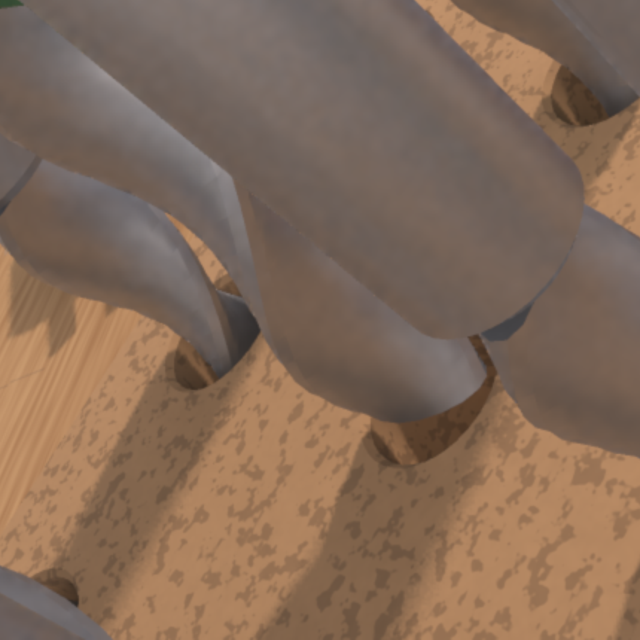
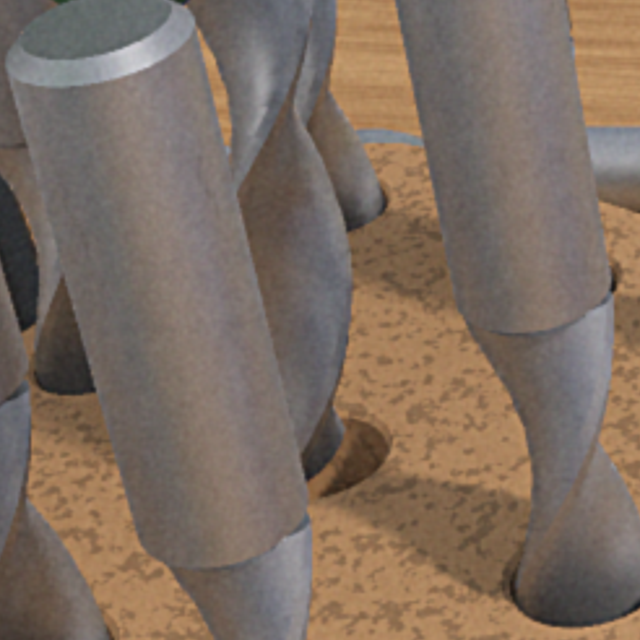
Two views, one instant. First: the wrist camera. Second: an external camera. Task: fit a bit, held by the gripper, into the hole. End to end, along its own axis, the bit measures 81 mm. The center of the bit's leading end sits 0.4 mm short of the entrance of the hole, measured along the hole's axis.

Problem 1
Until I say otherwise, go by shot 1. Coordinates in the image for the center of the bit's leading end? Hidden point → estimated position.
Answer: (428, 390)

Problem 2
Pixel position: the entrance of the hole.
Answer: (427, 387)

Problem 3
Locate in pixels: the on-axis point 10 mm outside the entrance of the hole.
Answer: (339, 316)

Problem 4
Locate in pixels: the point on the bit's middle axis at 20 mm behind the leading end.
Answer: (240, 224)

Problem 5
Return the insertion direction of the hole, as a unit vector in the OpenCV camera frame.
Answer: [0.61, 0.59, 0.52]

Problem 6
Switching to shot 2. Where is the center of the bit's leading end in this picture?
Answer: (306, 452)

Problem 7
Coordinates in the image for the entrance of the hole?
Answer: (316, 453)

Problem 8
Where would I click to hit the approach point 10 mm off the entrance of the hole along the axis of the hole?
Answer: (293, 353)

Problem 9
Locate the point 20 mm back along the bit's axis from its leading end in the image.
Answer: (279, 246)

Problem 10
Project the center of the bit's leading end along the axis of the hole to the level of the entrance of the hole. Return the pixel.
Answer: (307, 456)

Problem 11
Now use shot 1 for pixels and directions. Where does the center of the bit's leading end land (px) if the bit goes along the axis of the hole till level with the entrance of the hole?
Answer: (431, 393)

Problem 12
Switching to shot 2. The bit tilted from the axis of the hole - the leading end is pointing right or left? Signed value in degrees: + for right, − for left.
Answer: -5

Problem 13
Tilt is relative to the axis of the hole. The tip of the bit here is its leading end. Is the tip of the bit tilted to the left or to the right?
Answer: The tip is tilted to the left.

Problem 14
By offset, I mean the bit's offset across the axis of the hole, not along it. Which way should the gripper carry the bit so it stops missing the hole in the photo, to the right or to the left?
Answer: It should carry it to the right.

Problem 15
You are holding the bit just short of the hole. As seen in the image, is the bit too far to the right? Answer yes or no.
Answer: No
